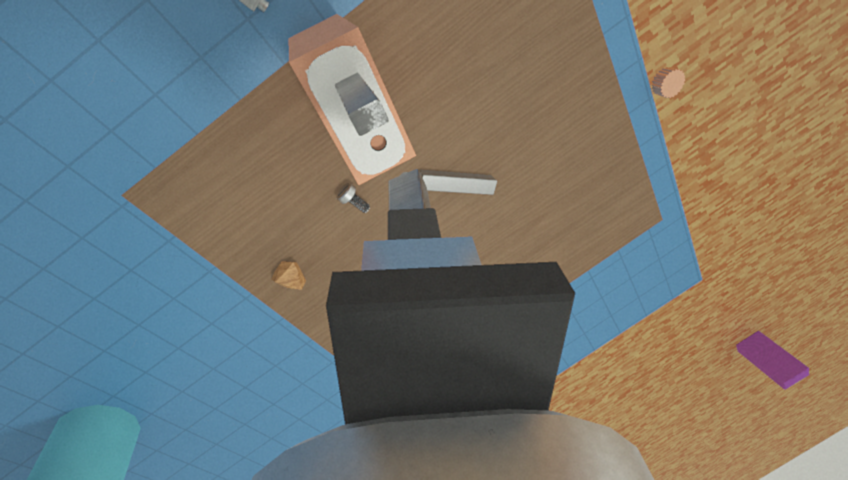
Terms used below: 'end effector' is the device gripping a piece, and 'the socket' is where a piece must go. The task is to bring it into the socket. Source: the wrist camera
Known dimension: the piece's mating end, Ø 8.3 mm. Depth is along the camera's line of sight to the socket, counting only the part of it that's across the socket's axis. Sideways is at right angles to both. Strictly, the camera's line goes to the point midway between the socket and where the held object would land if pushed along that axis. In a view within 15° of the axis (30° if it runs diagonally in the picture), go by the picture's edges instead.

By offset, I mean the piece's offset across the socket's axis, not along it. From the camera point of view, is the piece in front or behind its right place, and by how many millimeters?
In front, 3 mm
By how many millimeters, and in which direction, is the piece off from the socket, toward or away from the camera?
3 mm toward the camera
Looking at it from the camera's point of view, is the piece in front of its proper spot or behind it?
front
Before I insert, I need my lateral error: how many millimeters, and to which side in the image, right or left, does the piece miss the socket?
3 mm, right
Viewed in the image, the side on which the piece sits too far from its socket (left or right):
Right
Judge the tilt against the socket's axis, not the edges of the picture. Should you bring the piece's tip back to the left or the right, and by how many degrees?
The left, 10°
